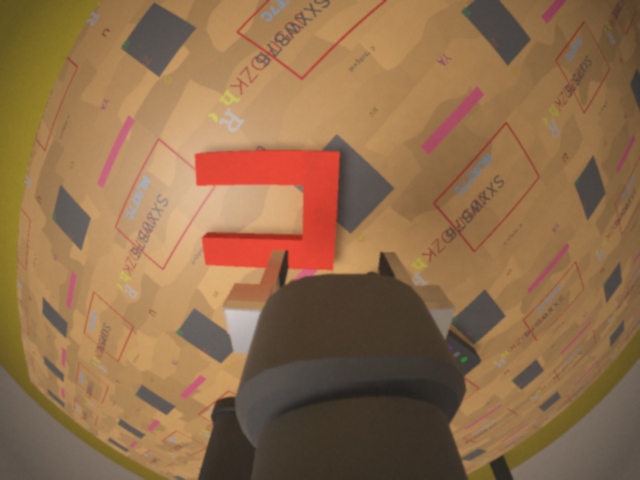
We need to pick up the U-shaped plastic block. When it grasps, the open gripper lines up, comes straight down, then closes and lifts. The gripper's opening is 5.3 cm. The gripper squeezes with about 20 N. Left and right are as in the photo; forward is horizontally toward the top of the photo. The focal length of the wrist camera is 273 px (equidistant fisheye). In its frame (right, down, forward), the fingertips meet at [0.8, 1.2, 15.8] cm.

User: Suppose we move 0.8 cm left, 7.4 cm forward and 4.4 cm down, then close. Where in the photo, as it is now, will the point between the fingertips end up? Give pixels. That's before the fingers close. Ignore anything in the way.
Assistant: [320, 130]

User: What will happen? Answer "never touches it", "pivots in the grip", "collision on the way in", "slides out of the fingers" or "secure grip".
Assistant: never touches it

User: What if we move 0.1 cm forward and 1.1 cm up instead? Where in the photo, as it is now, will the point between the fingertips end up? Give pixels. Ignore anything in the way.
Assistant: [335, 267]

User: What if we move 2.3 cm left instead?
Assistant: [294, 259]

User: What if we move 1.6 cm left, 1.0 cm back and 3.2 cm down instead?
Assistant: [308, 252]

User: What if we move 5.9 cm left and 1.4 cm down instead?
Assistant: [240, 250]
